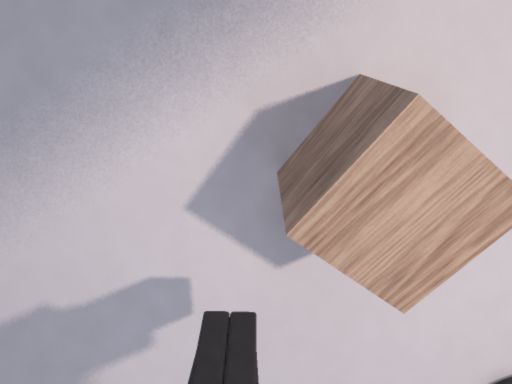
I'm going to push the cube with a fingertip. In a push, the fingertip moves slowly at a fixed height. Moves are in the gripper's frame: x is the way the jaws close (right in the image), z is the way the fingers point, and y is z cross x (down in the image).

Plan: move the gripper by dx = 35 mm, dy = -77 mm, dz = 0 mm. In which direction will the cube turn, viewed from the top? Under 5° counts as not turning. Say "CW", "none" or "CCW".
CW

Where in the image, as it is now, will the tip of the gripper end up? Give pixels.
(345, 146)

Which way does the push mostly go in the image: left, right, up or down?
up

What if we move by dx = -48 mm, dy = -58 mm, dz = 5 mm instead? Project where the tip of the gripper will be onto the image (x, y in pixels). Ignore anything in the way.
(86, 193)

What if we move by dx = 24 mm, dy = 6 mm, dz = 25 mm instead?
(284, 300)
